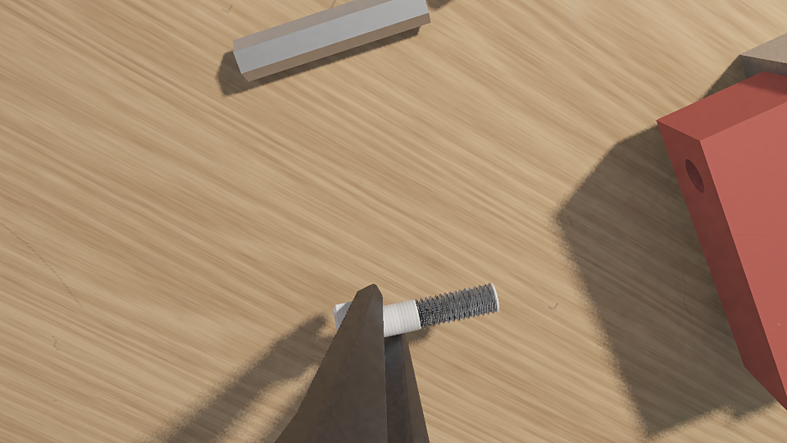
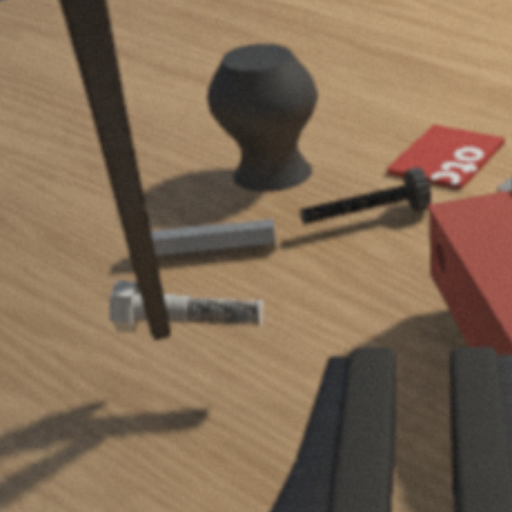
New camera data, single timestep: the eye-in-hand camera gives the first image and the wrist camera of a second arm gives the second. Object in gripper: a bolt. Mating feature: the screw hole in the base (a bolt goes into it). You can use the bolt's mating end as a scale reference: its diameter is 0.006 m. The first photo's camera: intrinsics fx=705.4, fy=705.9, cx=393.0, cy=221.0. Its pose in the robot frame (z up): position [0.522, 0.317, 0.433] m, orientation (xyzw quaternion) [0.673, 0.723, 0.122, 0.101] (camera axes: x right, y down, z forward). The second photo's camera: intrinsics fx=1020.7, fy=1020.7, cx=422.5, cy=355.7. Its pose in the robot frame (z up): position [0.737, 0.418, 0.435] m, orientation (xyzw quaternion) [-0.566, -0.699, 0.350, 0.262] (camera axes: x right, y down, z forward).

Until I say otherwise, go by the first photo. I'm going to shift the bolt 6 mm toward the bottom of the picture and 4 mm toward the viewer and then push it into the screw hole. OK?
Not yet. That move goes the wrong way. Swing the bolt's rear end 11° toward the bottom of the picture and 12° away from the viewer, pivoting on its leading end. Shift the bolt 6 mm toward the top of the picture and 4 mm toward the viewer. Then push it straight in.

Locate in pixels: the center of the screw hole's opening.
(694, 176)

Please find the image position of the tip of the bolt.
(495, 297)

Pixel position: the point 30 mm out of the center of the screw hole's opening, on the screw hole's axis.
(539, 244)

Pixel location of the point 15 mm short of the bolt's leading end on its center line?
(418, 314)

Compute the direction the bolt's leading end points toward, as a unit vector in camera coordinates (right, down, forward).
[0.98, -0.20, 0.07]

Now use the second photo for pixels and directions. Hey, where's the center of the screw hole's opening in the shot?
(440, 257)

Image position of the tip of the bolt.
(261, 313)

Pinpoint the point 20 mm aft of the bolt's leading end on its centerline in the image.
(165, 309)

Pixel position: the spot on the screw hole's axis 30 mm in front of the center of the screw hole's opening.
(308, 282)

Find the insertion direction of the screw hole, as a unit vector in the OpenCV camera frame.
[0.96, -0.20, 0.21]

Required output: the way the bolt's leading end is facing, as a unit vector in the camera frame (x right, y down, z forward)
[1.00, 0.05, 0.07]

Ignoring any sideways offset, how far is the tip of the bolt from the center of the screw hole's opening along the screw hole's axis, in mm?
42 mm

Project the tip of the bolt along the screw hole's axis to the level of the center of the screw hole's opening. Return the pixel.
(450, 277)

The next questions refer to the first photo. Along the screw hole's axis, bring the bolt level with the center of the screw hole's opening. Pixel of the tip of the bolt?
(703, 206)
